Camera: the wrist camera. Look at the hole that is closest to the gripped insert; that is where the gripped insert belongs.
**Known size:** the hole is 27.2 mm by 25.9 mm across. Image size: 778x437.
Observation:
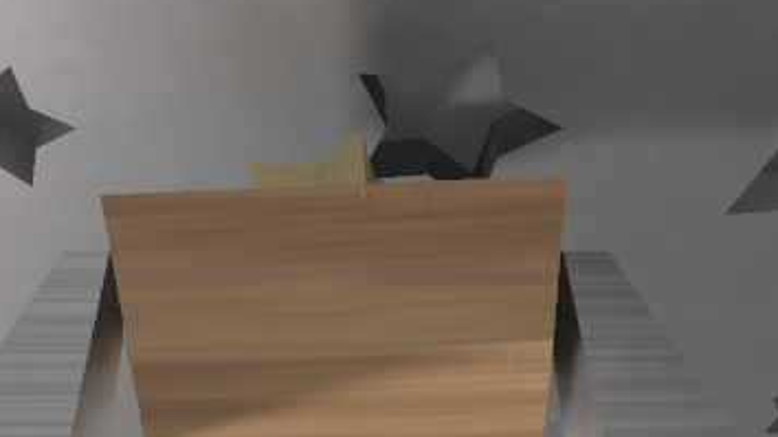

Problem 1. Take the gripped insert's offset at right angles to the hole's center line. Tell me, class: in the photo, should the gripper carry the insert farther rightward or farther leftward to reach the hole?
It should carry it farther rightward.
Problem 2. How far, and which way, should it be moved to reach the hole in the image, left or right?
14.6 mm right
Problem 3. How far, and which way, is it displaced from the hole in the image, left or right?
14.6 mm left
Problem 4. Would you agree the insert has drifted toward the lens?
No
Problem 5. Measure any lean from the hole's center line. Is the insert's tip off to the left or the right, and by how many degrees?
The left, 2.0°
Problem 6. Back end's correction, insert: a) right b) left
b
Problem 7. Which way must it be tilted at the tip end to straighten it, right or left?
right
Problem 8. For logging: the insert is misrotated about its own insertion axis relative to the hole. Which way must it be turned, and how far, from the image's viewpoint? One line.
clockwise 1.5 degrees
